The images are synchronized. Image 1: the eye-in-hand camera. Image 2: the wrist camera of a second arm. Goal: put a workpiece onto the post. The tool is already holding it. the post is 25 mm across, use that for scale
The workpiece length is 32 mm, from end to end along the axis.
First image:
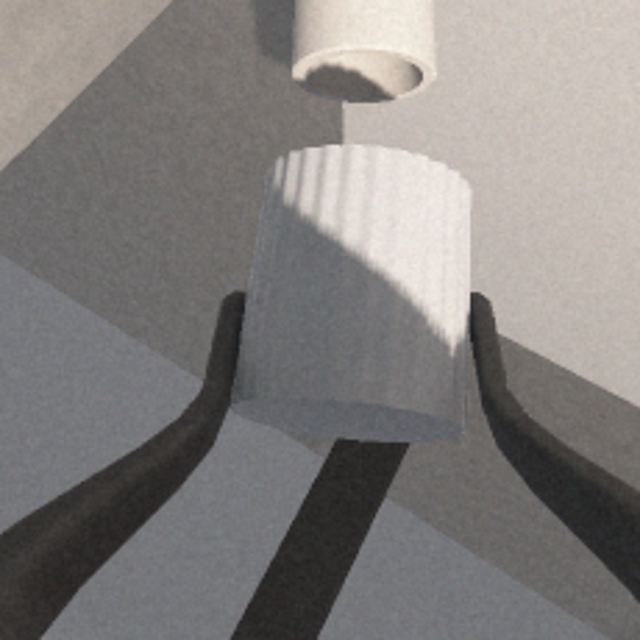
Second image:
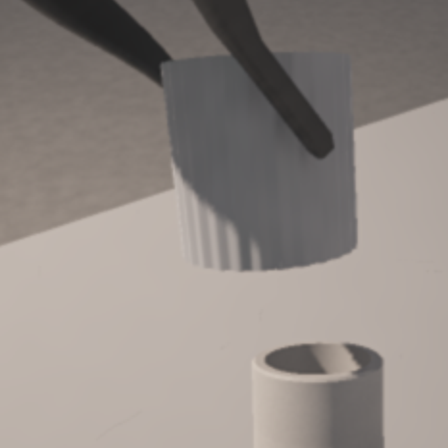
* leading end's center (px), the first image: [368, 187]
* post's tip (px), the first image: [363, 77]
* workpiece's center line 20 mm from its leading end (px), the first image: [355, 327]
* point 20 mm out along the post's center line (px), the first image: [363, 194]
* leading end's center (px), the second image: [271, 247]
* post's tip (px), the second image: [317, 357]
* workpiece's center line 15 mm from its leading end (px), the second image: [264, 162]
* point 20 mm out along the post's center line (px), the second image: [316, 252]
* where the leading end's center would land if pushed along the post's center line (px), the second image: [273, 364]
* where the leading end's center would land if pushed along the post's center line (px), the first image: [368, 56]

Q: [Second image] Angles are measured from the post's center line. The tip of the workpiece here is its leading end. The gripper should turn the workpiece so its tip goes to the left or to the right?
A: So the tip goes to the left.

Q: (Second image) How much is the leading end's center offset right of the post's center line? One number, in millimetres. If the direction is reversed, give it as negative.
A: -8.2

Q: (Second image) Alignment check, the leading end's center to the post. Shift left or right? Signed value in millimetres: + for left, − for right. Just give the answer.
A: -8.2

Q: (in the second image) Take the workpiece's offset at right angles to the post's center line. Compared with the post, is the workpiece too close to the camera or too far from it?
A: Too close

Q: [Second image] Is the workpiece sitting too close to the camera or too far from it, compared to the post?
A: Too close

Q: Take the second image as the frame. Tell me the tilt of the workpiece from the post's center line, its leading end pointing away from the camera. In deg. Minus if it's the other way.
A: 7

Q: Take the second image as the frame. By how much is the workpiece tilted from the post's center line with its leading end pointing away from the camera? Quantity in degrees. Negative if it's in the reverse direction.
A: 7
